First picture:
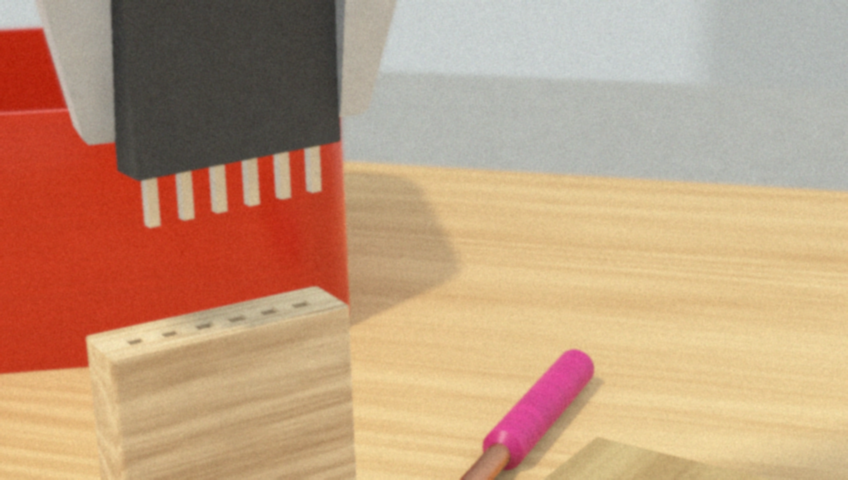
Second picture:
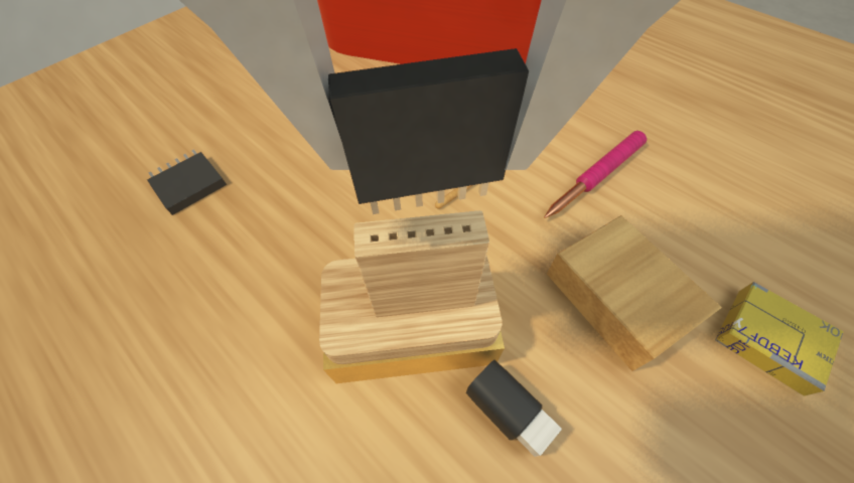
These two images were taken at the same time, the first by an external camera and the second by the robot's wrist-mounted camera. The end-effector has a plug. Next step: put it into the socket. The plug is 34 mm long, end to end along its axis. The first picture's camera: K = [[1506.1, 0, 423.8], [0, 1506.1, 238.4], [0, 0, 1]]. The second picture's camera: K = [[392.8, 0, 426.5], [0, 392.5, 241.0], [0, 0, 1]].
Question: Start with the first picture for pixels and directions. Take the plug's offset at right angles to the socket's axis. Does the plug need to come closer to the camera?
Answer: No.
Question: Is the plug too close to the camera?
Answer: Yes.
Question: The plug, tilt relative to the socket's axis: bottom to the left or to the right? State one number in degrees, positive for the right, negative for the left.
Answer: 0
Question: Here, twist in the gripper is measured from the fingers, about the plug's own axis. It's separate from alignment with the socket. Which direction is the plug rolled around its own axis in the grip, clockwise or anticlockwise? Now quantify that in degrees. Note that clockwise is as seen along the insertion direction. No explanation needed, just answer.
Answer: 11 deg anticlockwise
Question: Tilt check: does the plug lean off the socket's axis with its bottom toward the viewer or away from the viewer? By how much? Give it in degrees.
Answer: 1 deg away
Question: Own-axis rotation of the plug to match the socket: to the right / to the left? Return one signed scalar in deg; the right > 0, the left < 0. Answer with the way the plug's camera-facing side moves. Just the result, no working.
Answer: -5
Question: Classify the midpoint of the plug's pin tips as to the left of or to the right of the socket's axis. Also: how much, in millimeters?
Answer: 3 mm right
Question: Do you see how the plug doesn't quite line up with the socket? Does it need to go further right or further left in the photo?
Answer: It needs to go further left.
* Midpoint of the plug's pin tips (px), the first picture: (236, 207)
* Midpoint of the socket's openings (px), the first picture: (220, 321)
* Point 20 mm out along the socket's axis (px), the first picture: (210, 187)
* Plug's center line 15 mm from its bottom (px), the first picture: (229, 101)
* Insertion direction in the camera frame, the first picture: [0.03, 0.95, 0.30]
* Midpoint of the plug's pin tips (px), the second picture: (429, 202)
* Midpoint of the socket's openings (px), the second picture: (420, 232)
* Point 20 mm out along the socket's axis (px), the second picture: (418, 185)
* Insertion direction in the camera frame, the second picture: [0.01, 0.53, 0.85]
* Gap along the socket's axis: 17 mm
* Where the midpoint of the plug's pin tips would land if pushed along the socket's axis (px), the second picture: (430, 241)
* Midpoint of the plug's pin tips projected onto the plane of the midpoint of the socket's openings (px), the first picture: (244, 324)
